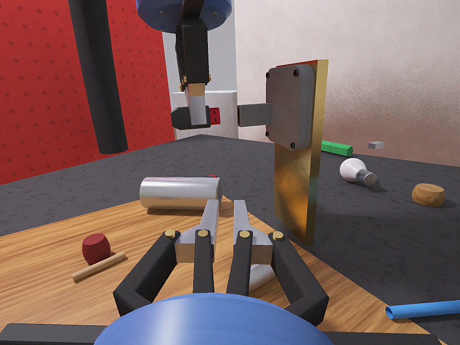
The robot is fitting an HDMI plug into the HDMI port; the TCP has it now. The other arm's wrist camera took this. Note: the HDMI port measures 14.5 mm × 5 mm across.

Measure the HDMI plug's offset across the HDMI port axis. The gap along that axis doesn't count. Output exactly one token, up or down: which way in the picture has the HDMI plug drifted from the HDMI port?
up
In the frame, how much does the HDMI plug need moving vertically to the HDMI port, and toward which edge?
2 mm, toward the bottom edge
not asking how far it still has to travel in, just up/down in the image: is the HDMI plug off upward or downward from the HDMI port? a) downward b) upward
b
